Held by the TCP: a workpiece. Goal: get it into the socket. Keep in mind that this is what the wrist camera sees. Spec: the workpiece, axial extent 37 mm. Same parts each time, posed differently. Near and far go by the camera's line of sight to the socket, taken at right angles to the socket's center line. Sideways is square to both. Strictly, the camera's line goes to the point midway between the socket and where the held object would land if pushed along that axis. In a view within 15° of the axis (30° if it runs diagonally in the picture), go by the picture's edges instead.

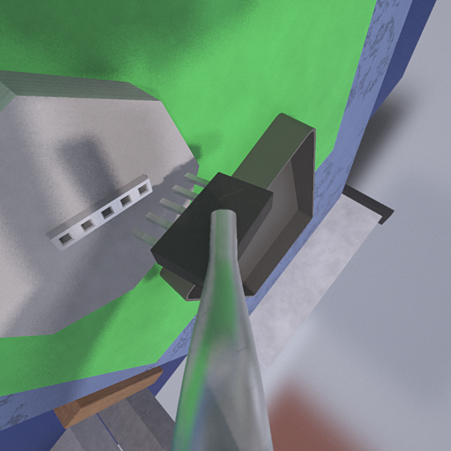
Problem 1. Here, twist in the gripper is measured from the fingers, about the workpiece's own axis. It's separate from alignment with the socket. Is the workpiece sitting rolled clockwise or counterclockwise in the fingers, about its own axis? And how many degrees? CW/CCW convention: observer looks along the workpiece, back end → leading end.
0°

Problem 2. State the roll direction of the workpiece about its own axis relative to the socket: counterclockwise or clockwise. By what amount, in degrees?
3° counterclockwise

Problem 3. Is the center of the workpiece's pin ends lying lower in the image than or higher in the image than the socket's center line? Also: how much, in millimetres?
16 mm higher

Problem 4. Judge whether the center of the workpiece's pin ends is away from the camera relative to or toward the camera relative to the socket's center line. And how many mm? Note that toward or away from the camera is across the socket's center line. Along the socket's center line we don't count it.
7 mm away
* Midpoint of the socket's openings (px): [107, 212]

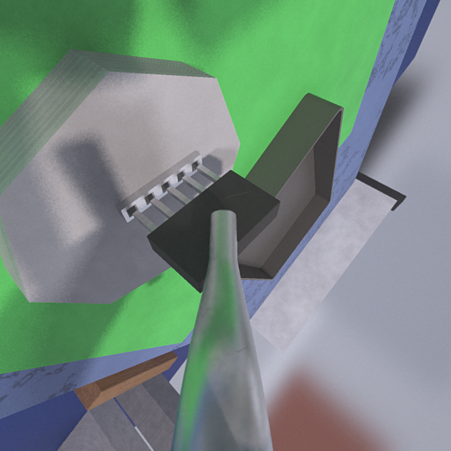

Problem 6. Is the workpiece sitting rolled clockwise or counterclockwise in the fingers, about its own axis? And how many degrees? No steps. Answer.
0°

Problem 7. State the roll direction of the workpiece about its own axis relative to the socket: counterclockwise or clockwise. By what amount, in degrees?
0°

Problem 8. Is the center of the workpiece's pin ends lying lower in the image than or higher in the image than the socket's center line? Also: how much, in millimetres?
0 mm

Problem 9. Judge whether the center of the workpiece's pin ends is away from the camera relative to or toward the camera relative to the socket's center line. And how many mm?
0 mm

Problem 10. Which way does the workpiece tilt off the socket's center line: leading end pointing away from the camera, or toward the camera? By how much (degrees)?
0°
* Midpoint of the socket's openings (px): [166, 186]

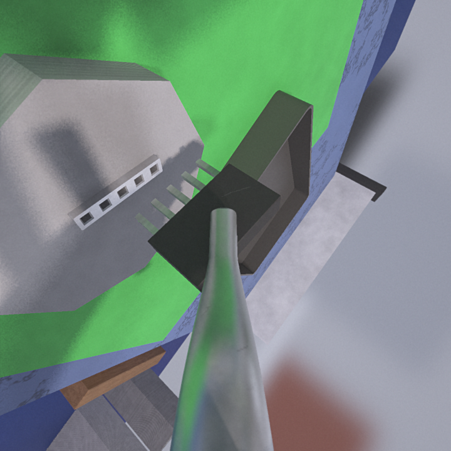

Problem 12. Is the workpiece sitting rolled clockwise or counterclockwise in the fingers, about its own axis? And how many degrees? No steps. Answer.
9° counterclockwise

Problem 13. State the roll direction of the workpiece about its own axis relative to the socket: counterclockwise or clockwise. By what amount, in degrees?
9° counterclockwise

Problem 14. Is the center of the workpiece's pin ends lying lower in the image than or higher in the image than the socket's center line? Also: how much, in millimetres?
12 mm higher

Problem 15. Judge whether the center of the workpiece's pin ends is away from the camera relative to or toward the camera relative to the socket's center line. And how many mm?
4 mm away

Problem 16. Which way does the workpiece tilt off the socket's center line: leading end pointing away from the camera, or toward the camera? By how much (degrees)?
3° away
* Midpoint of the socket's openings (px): [123, 192]

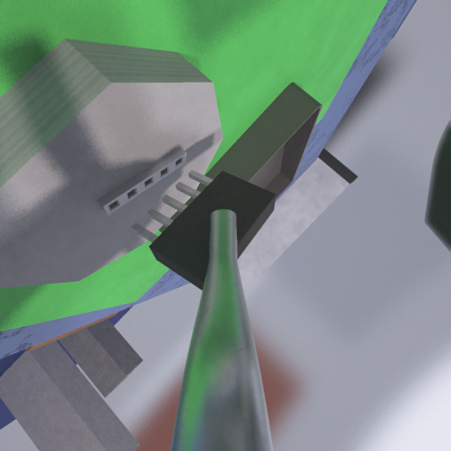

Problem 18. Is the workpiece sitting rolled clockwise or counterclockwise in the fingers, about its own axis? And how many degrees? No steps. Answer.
1° counterclockwise

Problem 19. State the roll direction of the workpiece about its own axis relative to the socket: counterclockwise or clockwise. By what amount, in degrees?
1° counterclockwise

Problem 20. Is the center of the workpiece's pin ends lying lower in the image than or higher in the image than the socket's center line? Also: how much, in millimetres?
0 mm

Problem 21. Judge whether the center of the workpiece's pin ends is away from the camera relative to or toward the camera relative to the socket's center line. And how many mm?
0 mm

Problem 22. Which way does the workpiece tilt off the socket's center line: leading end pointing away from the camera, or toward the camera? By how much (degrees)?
15° away
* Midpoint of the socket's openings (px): [149, 182]

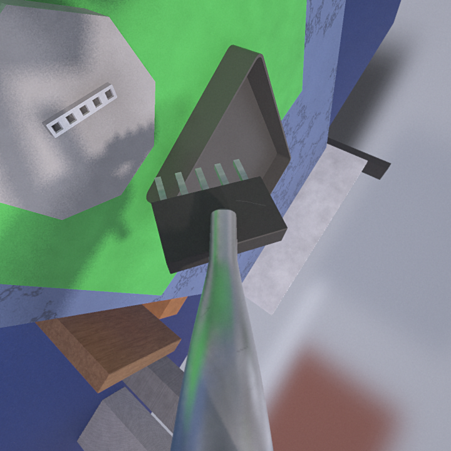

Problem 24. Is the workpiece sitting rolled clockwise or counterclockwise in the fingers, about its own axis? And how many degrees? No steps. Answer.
1° clockwise

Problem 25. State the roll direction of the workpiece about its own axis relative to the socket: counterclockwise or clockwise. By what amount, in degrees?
4° clockwise

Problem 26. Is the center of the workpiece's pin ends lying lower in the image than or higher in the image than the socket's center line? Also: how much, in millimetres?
1 mm higher

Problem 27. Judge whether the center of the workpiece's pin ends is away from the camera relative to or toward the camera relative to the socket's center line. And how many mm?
2 mm toward

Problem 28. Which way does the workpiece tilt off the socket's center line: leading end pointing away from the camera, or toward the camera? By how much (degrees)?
17° away
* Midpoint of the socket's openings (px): [84, 110]
